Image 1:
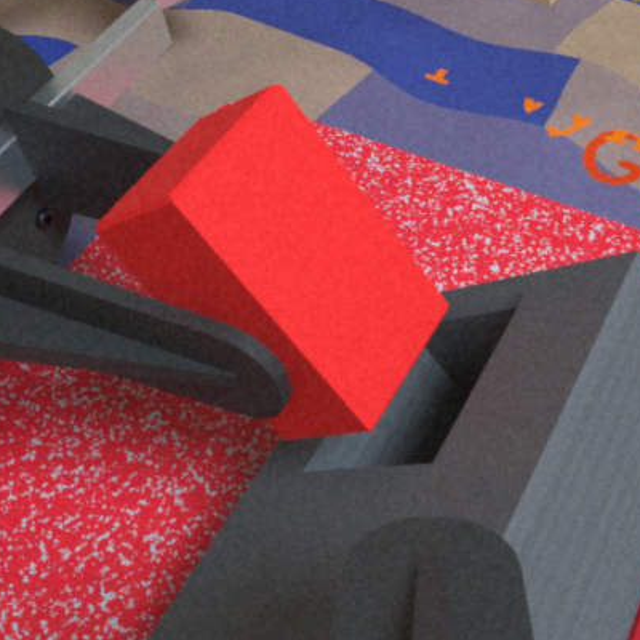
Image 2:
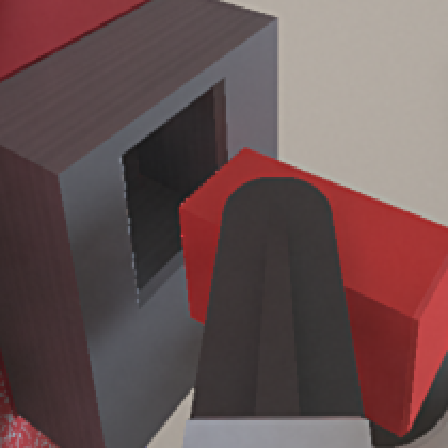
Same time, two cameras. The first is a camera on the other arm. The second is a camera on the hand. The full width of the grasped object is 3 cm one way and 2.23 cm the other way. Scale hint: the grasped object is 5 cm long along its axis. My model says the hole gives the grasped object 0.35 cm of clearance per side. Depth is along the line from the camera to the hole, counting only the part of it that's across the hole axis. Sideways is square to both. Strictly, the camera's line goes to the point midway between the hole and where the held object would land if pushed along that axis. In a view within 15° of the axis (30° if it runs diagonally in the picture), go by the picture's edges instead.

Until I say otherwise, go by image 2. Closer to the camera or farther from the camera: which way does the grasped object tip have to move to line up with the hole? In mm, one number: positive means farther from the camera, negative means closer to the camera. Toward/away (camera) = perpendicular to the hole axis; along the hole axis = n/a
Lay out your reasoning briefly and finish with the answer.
Image 2: tip at (214, 229), hole at (183, 190)
Image 1: tip at (370, 375), hole at (415, 381)
Let g be the gap along the axis, d the offset away from image 2's camera, and s the offset downward in image 2
s ≈ 4.4 mm
In image 2 it looks 9.8 mm out along the axis: 0.86 g + 0.51 d - 0.01 s = 9.8
In image 1 it looks 5.8 mm out along the axis: 0.88 g - 0.46 d + 0.11 s = 5.8
Solving: g = 8.6 mm, d = 4.8 mm
Answer: -4.8
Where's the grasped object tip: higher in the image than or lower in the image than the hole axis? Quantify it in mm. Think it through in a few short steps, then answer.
Tip at (214, 229), hole at (183, 190)
Gap along the axis ≈ 8.6 mm
Pushed straight in, it lands at (183, 214)
Its miss has a component of 21.1 px down in the image
Scale that way ≈ 4.74 px/mm
Offset = 21.1 / 4.74 = 4.5 mm
Answer: lower, 4.5 mm
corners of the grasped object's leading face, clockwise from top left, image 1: (368, 328), (446, 313), (372, 431), (293, 439)
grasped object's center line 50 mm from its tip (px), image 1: (186, 155)
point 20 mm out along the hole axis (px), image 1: (350, 303)
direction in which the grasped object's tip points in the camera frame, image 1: [0.55, 0.72, 0.42]
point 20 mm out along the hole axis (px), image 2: (258, 225)
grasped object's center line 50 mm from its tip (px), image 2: (433, 334)
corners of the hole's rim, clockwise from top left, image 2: (128, 158), (220, 87), (225, 214), (144, 296)
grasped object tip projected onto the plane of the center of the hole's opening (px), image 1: (398, 408)
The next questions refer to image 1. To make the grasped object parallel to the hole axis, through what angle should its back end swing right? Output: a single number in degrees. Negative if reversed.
-1
